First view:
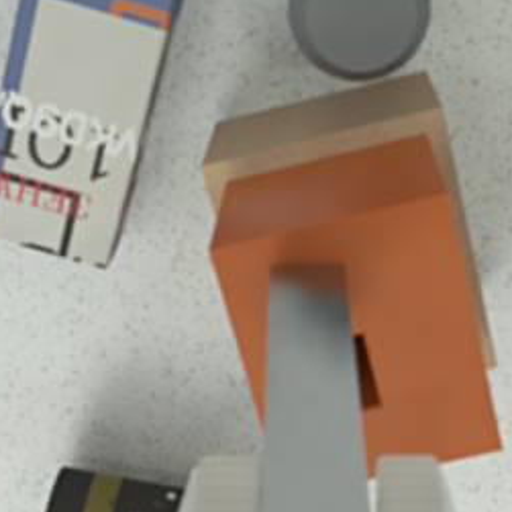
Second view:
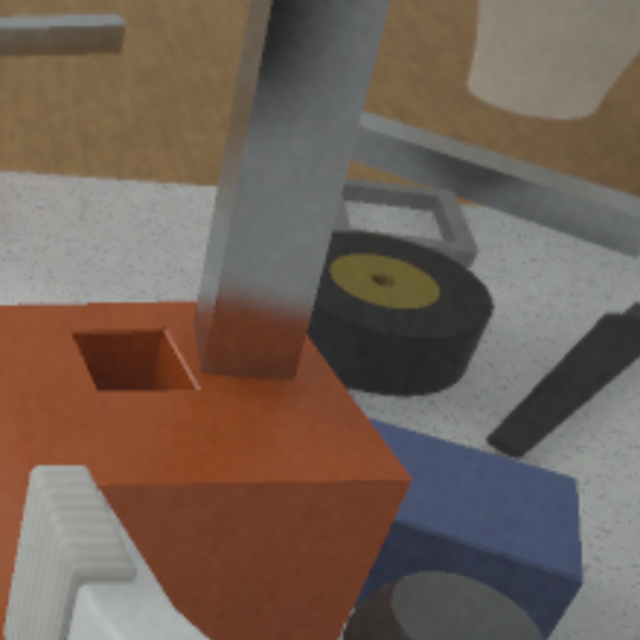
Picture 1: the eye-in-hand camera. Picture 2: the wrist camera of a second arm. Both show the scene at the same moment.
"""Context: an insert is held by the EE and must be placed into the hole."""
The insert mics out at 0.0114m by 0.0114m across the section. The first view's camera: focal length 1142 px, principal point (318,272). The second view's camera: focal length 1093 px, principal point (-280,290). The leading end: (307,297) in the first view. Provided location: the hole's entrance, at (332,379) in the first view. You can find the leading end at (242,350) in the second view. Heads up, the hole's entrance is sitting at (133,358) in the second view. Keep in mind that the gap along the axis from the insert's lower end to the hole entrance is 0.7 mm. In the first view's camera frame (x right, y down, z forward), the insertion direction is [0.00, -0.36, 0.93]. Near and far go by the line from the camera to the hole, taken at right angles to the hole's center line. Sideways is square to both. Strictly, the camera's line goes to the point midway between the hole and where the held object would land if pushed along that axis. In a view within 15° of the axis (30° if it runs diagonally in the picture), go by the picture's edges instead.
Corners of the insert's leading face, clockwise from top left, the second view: (193,323), (280,328), (294,380), (201,373)
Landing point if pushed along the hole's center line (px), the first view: (307,295)
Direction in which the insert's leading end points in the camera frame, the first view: [-0.02, -0.43, 0.90]
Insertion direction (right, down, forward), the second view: [0.02, 0.82, 0.57]
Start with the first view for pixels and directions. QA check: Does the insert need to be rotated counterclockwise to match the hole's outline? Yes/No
Yes
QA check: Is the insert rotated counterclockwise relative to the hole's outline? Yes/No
No
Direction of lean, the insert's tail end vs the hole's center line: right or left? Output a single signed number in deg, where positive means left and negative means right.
-1
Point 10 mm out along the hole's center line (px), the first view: (333,409)
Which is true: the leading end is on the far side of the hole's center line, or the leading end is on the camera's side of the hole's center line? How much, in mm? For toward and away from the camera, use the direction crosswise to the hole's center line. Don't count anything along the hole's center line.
Camera's side, 14.4 mm
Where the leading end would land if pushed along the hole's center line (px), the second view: (240,354)
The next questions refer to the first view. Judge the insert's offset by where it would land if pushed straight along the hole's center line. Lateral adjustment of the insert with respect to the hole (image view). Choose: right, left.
Right
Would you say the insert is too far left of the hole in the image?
Yes
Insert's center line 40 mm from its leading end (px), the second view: (299,81)
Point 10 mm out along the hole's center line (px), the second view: (147,299)
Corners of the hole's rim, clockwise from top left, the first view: (283,352), (363,333), (381,405), (303,423)
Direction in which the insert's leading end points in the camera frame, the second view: [0.11, 0.82, 0.57]
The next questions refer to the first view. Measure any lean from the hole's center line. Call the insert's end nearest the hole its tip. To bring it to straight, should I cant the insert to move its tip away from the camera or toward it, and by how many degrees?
Tip away from the camera, 4°
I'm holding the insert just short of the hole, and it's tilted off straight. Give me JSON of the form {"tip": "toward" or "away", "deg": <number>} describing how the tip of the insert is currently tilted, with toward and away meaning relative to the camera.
{"tip": "toward", "deg": 4}
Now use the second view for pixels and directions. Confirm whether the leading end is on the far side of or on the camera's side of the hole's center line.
Far side
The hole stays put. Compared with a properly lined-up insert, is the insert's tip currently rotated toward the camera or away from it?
The tip is rotated 2° away from the camera.
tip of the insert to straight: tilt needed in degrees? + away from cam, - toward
-2°
